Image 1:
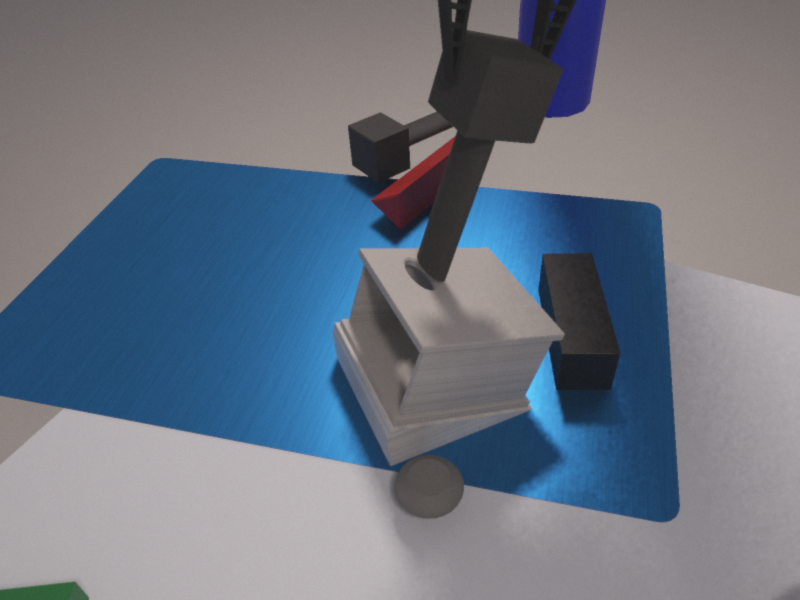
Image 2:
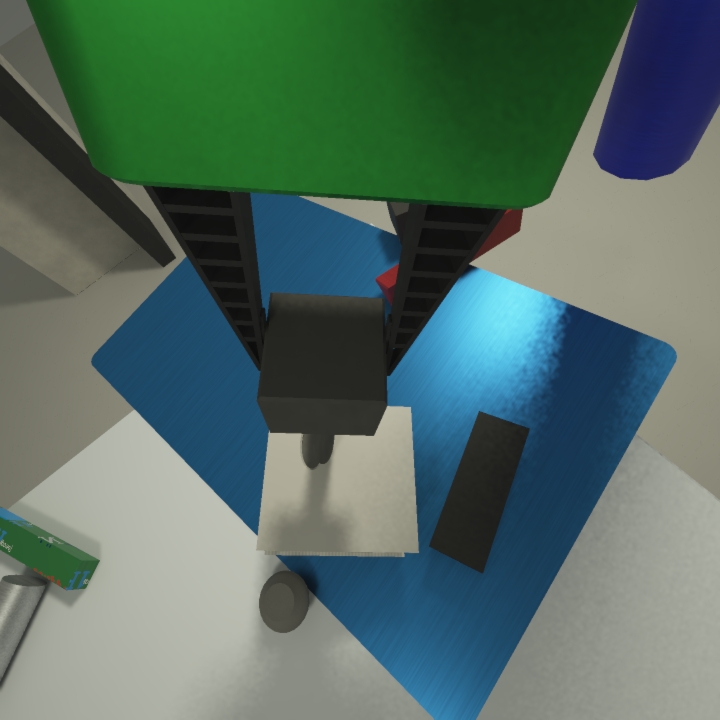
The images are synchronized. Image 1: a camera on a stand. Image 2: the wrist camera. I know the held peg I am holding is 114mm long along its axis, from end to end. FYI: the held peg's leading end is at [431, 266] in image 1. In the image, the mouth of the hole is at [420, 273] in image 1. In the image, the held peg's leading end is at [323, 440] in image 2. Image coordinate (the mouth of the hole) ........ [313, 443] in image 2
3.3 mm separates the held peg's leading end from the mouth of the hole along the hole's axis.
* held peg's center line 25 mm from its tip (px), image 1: [445, 226]
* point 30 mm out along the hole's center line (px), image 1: [436, 224]
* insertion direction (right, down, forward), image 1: [-0.25, 0.79, 0.55]
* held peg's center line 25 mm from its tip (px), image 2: [323, 427]
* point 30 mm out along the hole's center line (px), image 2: [311, 428]
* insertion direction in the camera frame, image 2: [-0.07, 0.44, 0.90]
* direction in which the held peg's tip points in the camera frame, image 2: [-0.07, 0.44, 0.90]
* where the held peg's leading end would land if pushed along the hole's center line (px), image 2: [323, 441]
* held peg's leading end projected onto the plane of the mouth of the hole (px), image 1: [429, 272]
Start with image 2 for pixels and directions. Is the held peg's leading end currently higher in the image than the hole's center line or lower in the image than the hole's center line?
higher
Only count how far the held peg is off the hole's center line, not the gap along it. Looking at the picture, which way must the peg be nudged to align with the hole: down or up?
Down
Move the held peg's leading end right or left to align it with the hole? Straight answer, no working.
left
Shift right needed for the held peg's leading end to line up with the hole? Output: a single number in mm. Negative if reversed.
-6
